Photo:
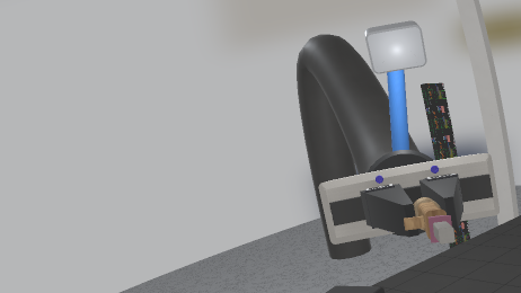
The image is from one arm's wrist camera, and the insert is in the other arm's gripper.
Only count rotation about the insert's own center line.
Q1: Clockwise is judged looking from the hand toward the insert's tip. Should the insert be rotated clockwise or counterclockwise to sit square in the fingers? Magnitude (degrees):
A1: 3° clockwise
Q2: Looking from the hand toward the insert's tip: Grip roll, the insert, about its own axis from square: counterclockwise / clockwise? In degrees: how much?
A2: 3° counterclockwise
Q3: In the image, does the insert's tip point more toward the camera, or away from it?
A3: Toward
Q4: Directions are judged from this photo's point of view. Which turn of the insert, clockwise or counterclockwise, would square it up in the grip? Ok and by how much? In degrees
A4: 3° counterclockwise
